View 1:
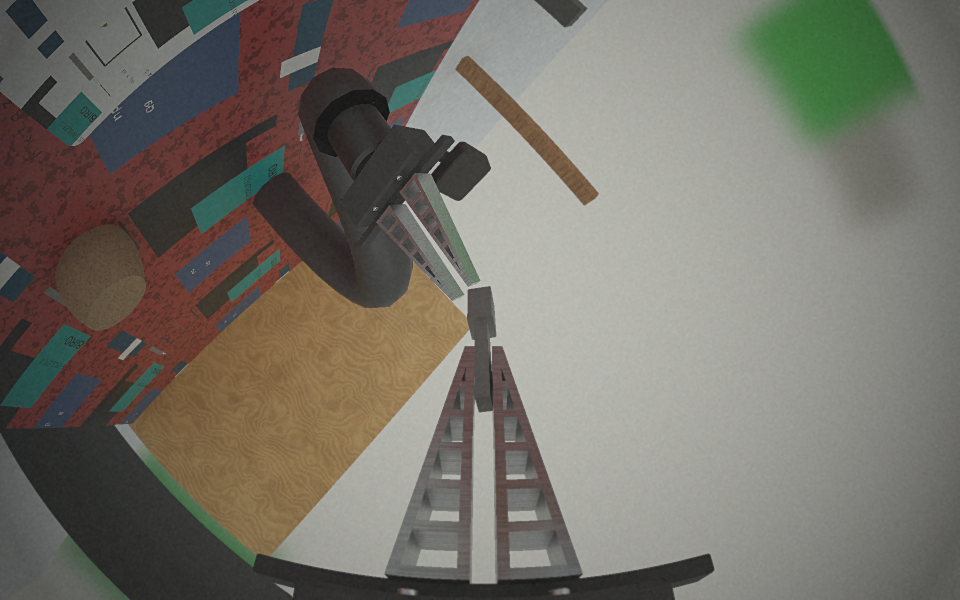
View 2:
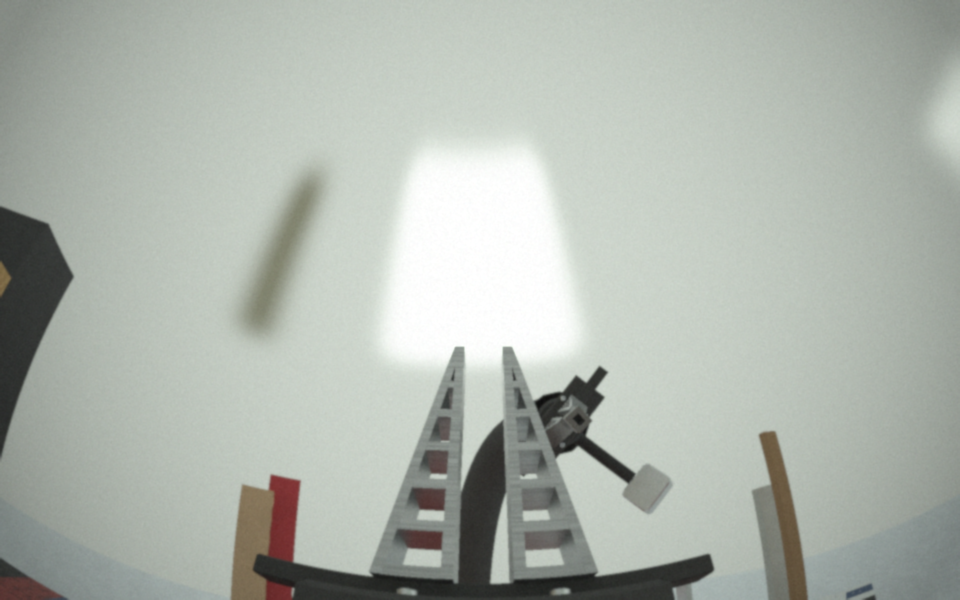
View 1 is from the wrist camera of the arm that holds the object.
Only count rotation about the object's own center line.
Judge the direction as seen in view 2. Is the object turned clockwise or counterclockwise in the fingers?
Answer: Clockwise
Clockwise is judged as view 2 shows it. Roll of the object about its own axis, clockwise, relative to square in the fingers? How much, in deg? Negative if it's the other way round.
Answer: 9
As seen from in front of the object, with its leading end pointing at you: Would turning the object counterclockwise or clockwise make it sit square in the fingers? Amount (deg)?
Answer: Counterclockwise, 9°
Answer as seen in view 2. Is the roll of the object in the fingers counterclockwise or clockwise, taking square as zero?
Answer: Clockwise
